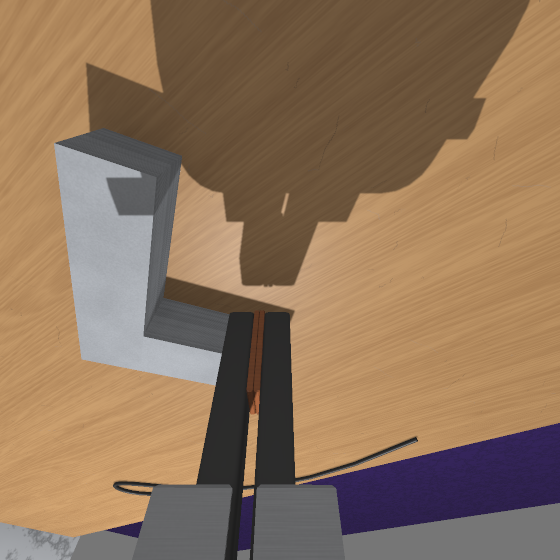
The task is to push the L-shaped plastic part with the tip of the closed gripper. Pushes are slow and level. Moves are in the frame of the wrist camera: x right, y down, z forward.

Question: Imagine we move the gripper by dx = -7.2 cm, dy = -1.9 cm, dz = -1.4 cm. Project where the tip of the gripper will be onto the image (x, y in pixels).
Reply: (94, 284)

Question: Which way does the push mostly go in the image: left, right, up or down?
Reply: left

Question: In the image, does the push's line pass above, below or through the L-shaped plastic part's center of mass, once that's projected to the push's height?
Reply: Above it

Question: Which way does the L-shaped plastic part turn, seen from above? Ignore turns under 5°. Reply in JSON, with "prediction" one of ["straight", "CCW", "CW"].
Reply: {"prediction": "CCW"}

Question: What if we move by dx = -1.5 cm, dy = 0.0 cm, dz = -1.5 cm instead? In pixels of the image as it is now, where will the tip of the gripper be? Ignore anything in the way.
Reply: (225, 328)

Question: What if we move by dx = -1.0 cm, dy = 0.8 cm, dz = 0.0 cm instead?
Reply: (240, 339)
